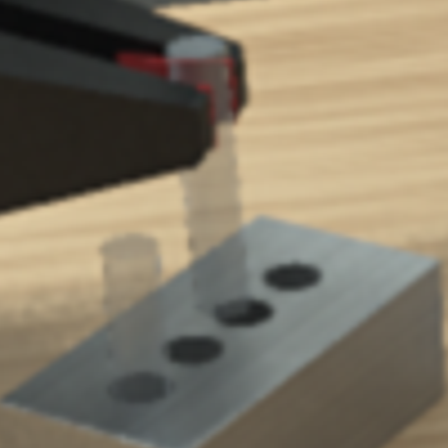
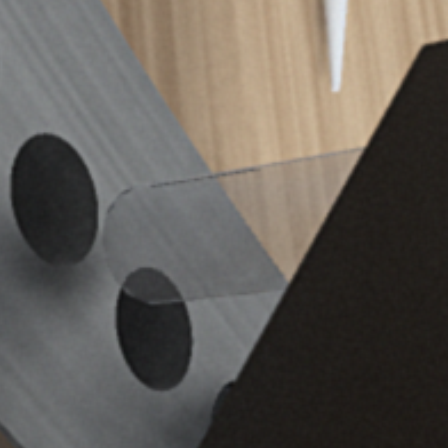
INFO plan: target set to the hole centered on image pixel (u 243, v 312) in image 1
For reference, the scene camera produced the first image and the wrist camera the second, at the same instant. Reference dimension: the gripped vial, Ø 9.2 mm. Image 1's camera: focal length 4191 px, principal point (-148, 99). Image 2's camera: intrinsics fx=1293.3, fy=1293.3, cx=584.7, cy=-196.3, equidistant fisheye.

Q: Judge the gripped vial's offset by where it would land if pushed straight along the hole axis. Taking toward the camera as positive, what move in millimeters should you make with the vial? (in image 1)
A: -4.9 mm
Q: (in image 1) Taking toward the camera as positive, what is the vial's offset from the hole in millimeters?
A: 4.9 mm
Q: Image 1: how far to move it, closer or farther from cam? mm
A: farther, 4.9 mm
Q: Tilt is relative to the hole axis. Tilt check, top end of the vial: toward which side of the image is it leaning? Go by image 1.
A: Left
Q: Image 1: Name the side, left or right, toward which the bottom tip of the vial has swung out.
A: right
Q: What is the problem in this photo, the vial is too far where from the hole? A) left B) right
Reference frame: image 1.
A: A
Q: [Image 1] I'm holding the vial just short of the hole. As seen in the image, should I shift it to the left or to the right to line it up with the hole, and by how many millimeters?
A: To the right, 3.2 mm
